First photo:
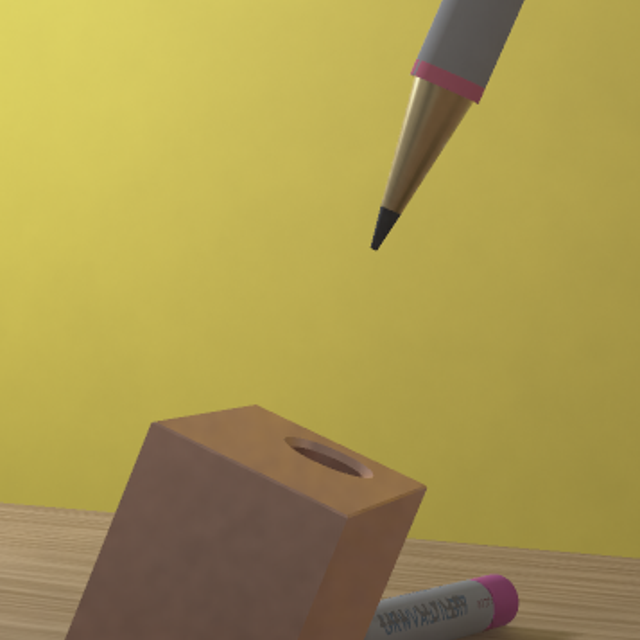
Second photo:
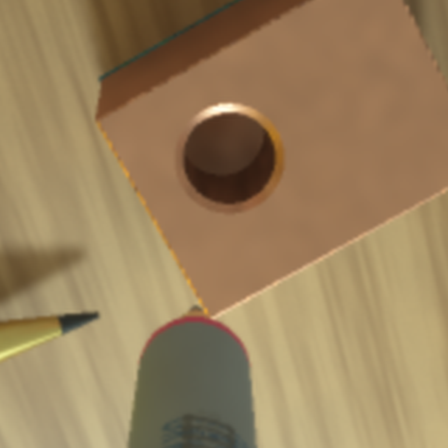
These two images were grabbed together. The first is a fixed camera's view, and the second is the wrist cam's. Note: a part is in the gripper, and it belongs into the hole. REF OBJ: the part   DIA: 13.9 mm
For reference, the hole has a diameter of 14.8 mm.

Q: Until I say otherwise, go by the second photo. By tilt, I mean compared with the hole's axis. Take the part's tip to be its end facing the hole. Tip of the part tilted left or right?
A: Right
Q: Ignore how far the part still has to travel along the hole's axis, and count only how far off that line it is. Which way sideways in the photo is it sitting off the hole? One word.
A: left
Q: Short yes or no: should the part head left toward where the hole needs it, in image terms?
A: No
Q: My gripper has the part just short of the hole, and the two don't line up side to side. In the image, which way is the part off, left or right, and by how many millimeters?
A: Left, 6.4 mm
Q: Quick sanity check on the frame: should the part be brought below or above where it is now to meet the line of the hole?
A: Above
